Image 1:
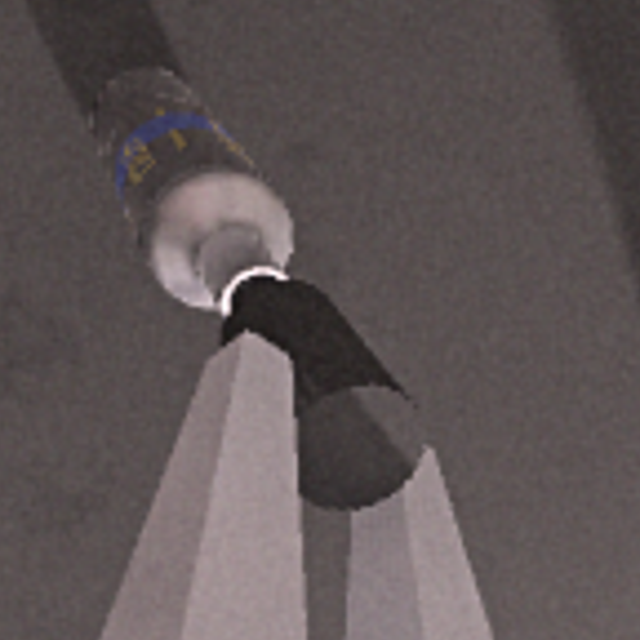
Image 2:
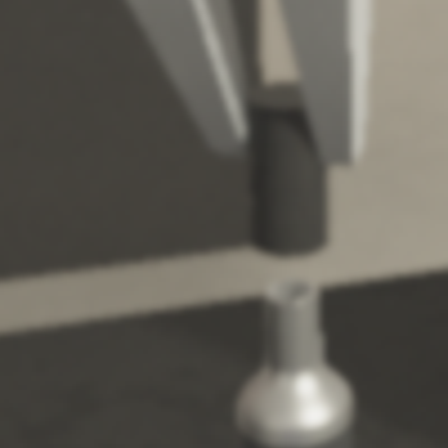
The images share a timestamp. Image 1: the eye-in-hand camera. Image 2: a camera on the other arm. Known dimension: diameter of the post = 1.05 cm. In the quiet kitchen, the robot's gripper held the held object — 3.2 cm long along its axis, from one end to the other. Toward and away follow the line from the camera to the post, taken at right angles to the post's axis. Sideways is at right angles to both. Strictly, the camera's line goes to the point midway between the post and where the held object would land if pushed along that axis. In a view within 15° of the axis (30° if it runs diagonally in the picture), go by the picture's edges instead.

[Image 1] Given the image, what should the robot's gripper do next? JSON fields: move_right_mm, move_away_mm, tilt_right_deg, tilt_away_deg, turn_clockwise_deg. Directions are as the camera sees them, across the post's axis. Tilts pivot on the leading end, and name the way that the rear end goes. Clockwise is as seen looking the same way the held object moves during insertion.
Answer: {"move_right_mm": 0.0, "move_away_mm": 0.0, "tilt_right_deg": 0, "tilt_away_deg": 0, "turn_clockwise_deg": 0}
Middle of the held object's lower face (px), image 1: [279, 333]
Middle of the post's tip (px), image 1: [259, 302]
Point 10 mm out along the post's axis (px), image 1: [278, 331]
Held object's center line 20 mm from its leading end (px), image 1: [324, 402]
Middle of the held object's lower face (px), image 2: [290, 241]
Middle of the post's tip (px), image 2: [292, 289]
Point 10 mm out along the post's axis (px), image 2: [290, 245]
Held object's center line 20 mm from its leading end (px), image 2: [288, 149]
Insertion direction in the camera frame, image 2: [-0.03, 0.95, 0.32]
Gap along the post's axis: 10.7 mm
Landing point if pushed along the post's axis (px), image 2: [291, 289]
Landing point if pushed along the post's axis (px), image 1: [259, 302]
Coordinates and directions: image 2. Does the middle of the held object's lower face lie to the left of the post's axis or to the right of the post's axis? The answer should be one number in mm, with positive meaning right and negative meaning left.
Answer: 0.0
